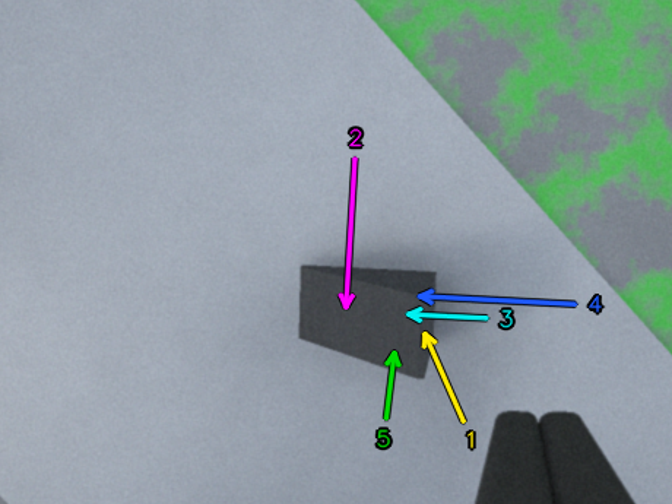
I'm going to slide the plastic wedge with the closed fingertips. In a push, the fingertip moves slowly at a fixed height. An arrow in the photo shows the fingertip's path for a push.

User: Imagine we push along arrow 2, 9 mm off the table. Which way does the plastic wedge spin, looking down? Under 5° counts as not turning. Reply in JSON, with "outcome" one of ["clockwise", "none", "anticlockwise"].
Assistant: {"outcome": "anticlockwise"}
